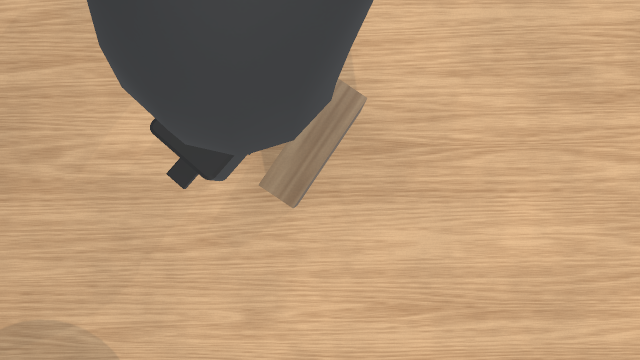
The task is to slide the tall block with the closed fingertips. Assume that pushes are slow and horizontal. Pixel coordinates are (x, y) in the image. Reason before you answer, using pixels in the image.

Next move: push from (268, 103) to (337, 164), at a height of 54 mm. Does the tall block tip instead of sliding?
Center of mass: (313, 145)
The push is 54 mm up, and the edge of the base is 12 mm past the center of mass.
Tipping takes table friction over about 0.2, and most tables have more.
Answer: Yes
